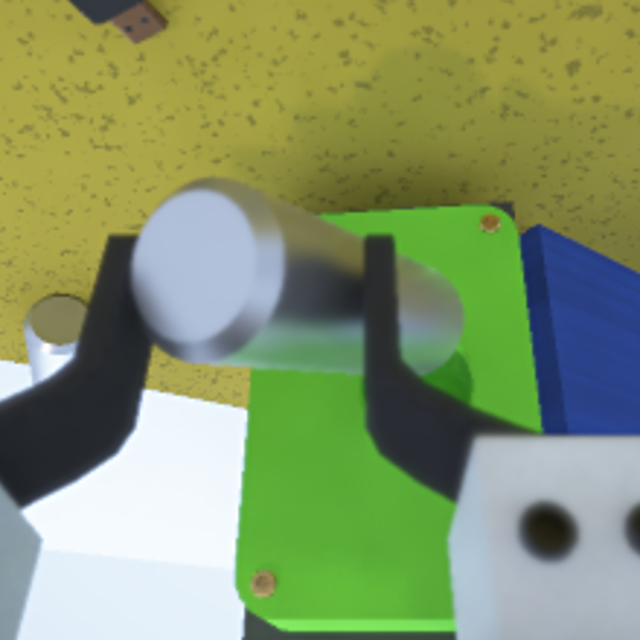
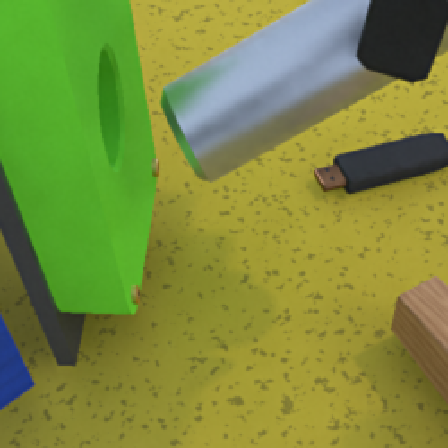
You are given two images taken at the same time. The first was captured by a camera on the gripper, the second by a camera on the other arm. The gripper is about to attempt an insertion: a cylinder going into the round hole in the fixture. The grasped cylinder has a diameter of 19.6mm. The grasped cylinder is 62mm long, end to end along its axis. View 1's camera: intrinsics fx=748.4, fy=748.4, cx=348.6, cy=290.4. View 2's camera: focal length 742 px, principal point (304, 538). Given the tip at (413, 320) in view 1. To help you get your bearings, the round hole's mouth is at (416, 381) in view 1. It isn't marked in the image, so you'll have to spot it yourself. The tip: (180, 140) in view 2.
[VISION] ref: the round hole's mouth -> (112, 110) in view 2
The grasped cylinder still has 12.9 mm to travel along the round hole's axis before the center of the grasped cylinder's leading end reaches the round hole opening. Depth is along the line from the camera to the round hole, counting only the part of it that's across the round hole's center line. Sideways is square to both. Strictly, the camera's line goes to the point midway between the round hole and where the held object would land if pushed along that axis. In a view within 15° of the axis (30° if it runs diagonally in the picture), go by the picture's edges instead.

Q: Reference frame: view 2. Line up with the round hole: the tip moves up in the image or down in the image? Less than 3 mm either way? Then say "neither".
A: Up
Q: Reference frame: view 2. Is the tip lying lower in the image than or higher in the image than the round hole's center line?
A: Lower
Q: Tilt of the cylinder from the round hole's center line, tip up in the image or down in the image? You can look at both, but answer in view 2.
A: Down
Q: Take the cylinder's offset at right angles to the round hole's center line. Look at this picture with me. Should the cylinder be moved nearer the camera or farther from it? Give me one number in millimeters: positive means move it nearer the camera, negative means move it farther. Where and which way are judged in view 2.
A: +3.3 mm
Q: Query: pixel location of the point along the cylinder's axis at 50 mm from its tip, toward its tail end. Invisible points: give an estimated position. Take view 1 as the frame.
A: (256, 282)
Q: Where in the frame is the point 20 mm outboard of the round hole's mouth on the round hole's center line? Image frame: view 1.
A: (411, 333)
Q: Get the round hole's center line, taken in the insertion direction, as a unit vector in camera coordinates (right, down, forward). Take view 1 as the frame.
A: [0.12, 0.50, 0.86]
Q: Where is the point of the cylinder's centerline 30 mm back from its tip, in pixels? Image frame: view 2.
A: (309, 67)
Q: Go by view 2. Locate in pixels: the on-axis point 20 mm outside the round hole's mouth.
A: (212, 114)
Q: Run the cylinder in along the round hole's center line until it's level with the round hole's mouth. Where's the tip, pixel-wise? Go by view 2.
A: (118, 138)
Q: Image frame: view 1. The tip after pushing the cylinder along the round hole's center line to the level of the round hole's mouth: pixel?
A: (417, 352)
